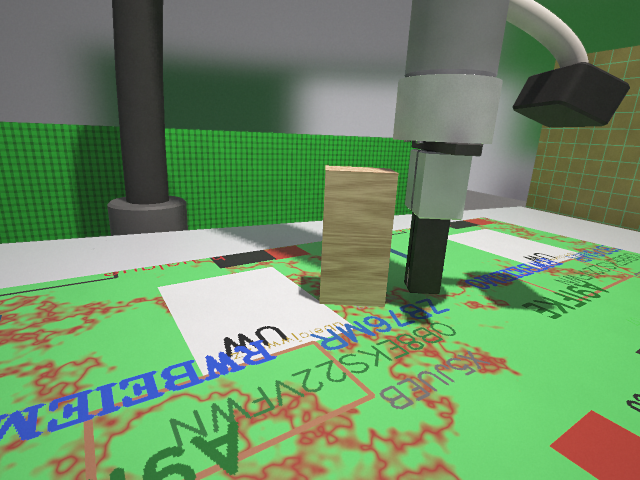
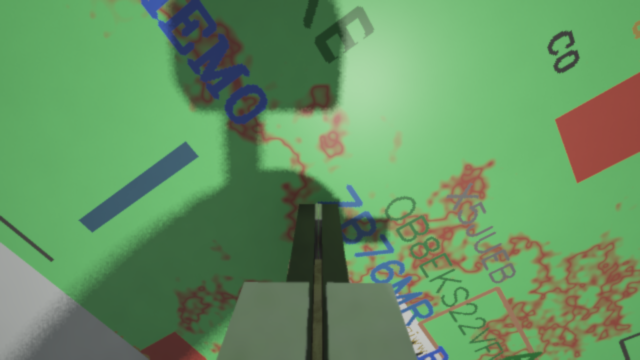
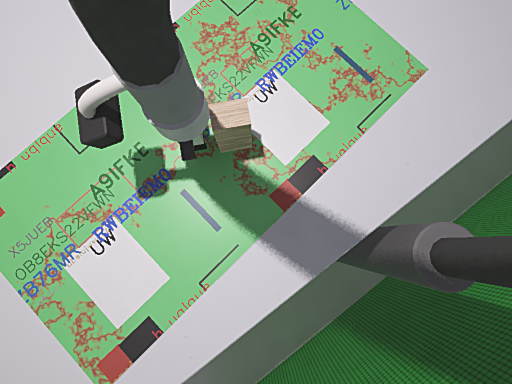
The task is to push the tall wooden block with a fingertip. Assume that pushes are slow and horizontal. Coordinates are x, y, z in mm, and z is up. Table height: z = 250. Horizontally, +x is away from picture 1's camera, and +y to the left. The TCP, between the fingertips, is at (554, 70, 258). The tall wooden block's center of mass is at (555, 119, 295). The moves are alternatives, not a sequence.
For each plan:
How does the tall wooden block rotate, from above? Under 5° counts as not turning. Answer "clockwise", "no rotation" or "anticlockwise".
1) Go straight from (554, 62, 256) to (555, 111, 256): no rotation
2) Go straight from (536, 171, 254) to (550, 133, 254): no rotation
